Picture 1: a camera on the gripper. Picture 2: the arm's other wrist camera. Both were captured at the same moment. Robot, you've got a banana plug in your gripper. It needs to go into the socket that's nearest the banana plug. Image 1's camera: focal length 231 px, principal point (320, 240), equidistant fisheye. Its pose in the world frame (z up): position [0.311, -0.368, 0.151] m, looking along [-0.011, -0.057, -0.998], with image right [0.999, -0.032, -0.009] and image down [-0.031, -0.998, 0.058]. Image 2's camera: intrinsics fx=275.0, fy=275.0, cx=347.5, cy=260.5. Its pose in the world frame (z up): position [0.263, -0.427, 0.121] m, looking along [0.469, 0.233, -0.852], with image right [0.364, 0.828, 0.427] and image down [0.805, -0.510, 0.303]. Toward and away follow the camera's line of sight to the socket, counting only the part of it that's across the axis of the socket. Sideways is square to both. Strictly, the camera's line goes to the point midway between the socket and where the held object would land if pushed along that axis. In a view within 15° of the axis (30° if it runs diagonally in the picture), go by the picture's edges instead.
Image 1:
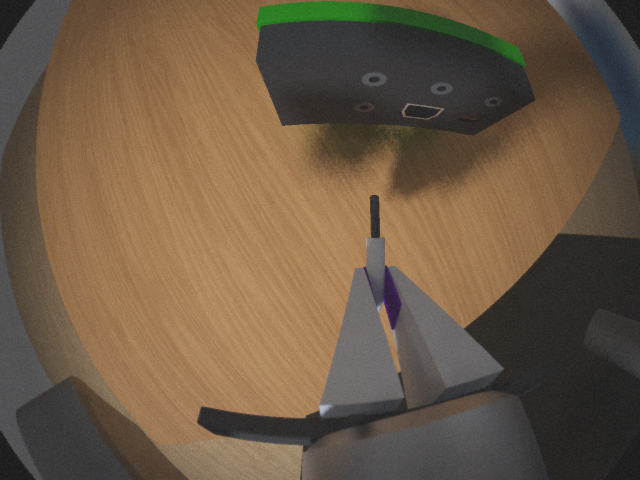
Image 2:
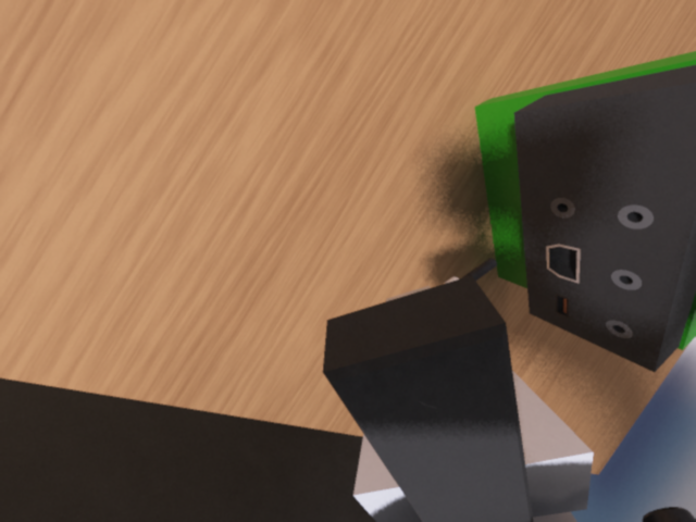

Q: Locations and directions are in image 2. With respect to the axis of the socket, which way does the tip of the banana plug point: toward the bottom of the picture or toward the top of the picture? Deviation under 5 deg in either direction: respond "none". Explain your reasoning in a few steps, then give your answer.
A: Tip at (493, 261)
10 mm back along its center line: (474, 275)
If it were straight, that would be at (474, 275)
The difference has a component of 0.1 px toward the top of the picture
At about 2.79 px/mm, that's 0.1 / 2.79 = 0.0 mm
Its rear end leans asin(0.0 / 10) = 0° that way
Answer: none

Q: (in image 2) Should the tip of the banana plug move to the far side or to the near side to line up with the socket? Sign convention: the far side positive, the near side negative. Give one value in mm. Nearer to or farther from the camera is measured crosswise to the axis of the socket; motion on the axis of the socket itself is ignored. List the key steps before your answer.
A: Image 2: tip at (493, 261), socket at (562, 207)
Image 1: tip at (374, 195), socket at (364, 107)
Let g be the gap along the axis, d the offset away from image 2's camera, and s the offset downward in image 2
s ≈ 1.2 mm
In image 2 it looks 27.7 mm out along the axis: 0.65 g + 0.76 d = 27.7
In image 1 it looks 36.7 mm out along the axis: 0.88 g + 0.4 d - 0.27 s = 36.7
Solving: g = 41.7 mm, d = 0.8 mm
Answer: -0.8

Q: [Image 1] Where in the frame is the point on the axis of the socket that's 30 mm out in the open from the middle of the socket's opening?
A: (369, 168)

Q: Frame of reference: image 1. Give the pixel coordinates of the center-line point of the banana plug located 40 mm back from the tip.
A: (375, 288)

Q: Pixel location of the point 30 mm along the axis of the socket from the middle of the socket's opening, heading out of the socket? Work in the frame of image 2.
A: (513, 243)

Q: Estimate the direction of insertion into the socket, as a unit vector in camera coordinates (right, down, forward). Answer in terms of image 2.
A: [0.83, -0.51, 0.23]

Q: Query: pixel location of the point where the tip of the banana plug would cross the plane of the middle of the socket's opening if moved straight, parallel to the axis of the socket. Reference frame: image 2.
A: (563, 210)

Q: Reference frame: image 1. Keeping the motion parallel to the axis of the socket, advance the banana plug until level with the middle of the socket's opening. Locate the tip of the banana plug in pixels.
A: (367, 107)
